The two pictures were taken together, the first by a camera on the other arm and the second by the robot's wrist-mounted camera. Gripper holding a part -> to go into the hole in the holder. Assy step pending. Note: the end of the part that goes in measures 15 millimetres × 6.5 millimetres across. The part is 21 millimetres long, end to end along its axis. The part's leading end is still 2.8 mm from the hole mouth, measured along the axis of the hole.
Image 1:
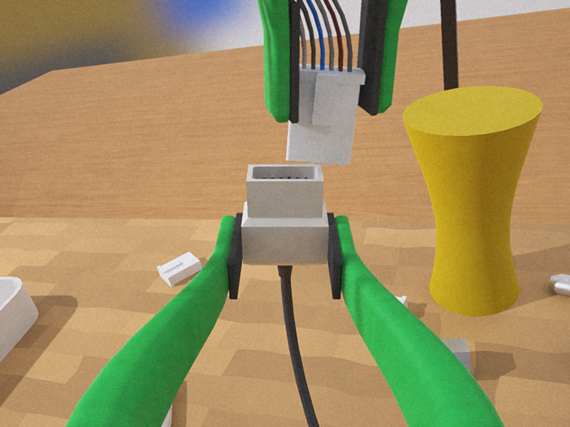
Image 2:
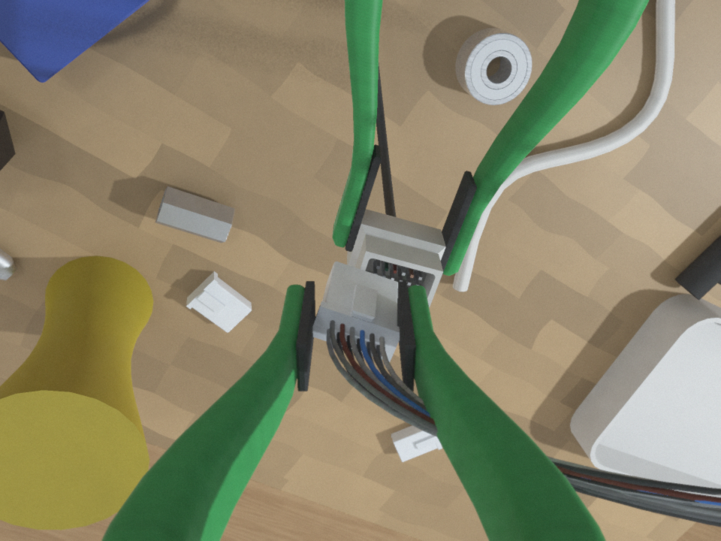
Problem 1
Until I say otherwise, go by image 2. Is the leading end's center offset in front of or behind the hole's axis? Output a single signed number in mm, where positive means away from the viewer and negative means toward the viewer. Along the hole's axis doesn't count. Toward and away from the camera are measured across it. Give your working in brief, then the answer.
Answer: Image 2: leading end at (362, 283), hole at (398, 279)
Image 1: leading end at (317, 158), hole at (285, 172)
Let g be the gap along the axis, d the offset away from image 2's camera, and s the offset to the right in image 2
s ≈ -8.0 mm
In image 2 it looks -0.1 mm out along the axis: 0.45 g + 0.89 d + 0.05 s = -0.1
In image 1 it looks 3.3 mm out along the axis: 0.91 g + 0.4 d - 0.15 s = 3.3
Solving: g = 2.8 mm, d = -1.1 mm
Final answer: -1.1

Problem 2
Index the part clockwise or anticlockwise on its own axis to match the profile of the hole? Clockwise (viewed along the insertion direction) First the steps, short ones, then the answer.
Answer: Across its leading end, its midline runs from (330, 272) to (394, 294)
Matched to the hole, that would run from (329, 273) to (395, 292)
So it's rolled about 3° clockwise
Final answer: Anticlockwise

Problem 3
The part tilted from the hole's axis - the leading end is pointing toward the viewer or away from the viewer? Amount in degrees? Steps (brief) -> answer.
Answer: If it were straight, the part would be seen about 27° from end-on
It's seen about 28° from end-on
Its back end leans 28 - 27 = 1° away from the viewer, so its leading end points toward the viewer
Final answer: Toward, 1 degree

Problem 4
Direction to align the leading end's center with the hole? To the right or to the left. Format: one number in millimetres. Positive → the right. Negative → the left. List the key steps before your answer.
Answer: Leading end at (362, 283), hole at (398, 279)
Gap along the axis ≈ 2.8 mm
Pushed straight in, it lands at (362, 277)
Its miss has a component of 35.6 px to the left
Scale that way ≈ 4.46 px/mm
Offset = 35.6 / 4.46 = 8.0 mm
Final answer: 8.0

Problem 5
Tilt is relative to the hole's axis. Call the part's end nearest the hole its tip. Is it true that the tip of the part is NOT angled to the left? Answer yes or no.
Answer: yes

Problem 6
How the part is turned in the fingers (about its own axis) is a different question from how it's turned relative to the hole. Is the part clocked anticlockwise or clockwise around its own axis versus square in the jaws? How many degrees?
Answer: Clockwise, 19 degrees
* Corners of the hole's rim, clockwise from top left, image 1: (253, 166), (316, 166), (318, 178), (251, 178)
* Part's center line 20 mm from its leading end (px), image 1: (326, 75)
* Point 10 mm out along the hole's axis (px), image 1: (285, 133)
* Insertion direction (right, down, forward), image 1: [0.00, 0.87, 0.49]
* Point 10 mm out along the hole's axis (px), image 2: (400, 301)
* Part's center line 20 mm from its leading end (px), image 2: (356, 331)
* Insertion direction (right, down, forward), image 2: [0.00, -0.44, 0.90]
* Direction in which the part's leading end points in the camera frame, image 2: [0.07, -0.44, 0.89]
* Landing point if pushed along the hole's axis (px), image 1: (317, 169)
